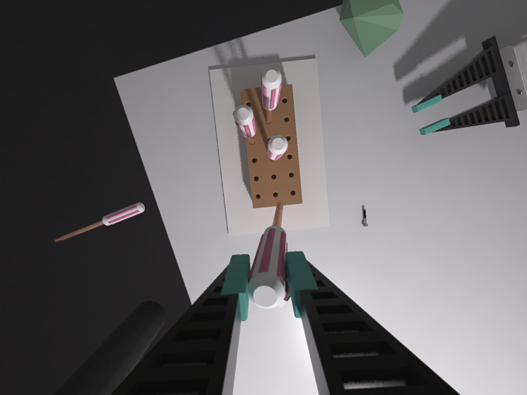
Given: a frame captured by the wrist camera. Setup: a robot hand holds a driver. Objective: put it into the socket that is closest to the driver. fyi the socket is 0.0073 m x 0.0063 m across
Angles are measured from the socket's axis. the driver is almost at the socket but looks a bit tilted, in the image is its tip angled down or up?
its tip is angled up.

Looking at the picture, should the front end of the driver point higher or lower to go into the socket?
lower

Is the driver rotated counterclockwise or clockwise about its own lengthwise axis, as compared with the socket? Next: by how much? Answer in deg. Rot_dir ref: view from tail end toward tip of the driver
Hard to tell from this view: probably between 34 degrees clockwise and 15 degrees counterclockwise. A closer look or another angle would help.

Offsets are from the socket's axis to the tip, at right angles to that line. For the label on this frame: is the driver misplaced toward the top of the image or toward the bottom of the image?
Bottom

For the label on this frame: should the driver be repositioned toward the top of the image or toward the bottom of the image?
Top

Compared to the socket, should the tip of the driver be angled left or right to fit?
Left.

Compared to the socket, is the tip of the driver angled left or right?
Right.

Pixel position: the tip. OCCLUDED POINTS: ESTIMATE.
(280, 204)

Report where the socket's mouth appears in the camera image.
(275, 194)

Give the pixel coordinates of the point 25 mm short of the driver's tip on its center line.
(279, 211)

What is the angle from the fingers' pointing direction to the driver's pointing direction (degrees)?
7

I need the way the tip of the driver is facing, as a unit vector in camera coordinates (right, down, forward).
[0.11, -0.21, 0.97]

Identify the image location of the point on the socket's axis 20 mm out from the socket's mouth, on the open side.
(276, 195)

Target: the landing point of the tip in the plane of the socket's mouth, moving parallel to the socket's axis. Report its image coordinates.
(275, 197)
